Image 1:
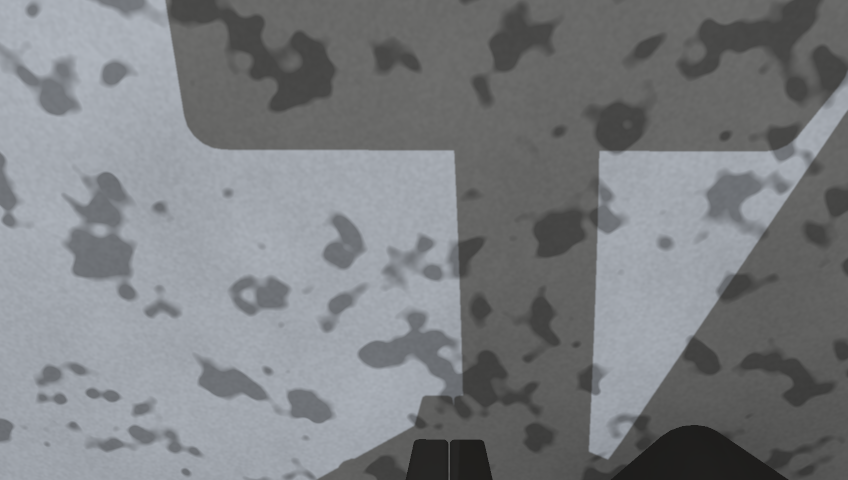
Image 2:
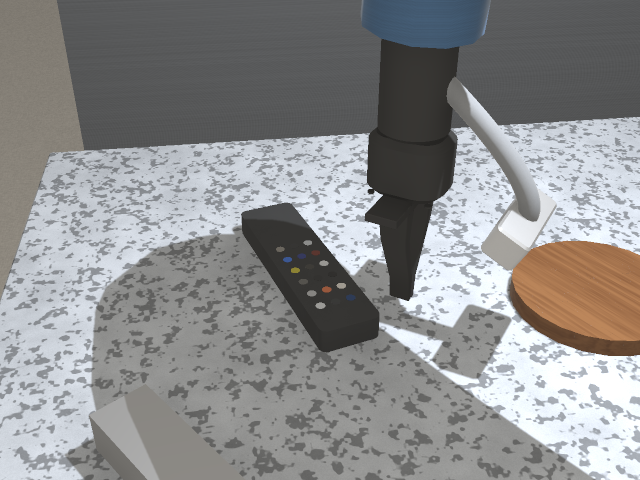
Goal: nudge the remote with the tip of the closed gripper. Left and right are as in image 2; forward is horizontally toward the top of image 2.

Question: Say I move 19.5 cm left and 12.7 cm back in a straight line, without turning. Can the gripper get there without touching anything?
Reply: No
